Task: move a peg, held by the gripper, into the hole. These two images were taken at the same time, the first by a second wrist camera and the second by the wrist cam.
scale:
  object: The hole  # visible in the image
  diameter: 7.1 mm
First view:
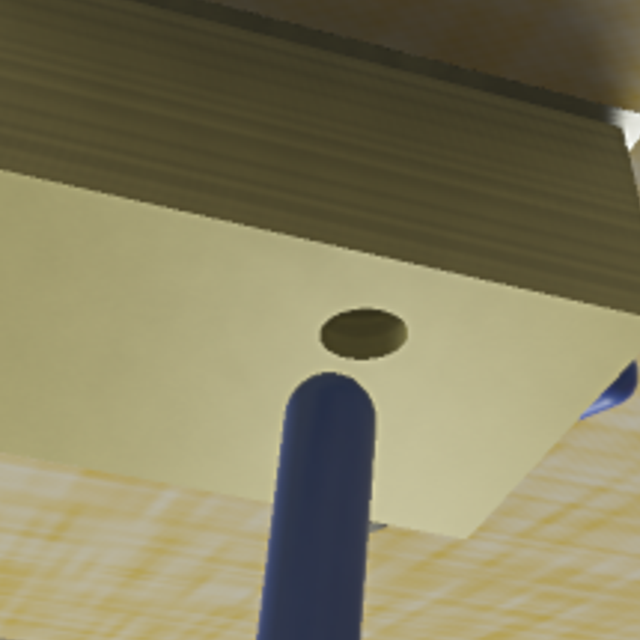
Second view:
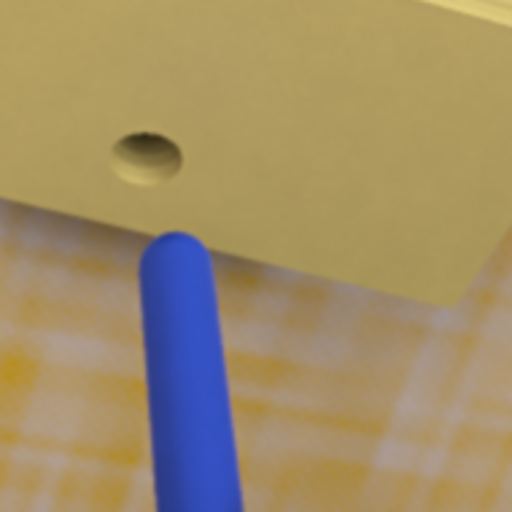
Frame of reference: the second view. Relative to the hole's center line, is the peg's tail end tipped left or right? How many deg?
7° right
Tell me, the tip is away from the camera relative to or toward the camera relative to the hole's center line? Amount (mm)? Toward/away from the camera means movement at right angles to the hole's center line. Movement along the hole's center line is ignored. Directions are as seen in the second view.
3 mm away
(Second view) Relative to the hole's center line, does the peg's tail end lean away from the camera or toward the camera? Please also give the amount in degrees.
1° away
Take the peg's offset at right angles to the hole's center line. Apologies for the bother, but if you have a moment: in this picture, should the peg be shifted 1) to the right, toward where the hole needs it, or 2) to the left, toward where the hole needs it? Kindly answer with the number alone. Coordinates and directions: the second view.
2
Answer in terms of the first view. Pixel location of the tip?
(334, 381)
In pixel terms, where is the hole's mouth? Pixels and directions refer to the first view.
(363, 334)
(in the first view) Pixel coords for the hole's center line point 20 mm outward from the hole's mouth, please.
(379, 579)
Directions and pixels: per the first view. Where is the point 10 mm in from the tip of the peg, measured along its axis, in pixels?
(322, 503)
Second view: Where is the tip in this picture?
(172, 240)
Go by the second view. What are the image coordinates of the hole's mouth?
(145, 159)
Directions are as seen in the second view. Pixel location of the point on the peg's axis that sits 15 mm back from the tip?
(187, 387)
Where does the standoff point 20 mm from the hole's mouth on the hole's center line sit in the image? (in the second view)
(131, 342)
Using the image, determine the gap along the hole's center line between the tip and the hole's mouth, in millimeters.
7
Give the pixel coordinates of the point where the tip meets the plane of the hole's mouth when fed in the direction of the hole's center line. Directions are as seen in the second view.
(175, 185)
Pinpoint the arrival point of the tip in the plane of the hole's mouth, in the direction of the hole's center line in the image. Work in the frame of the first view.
(330, 307)
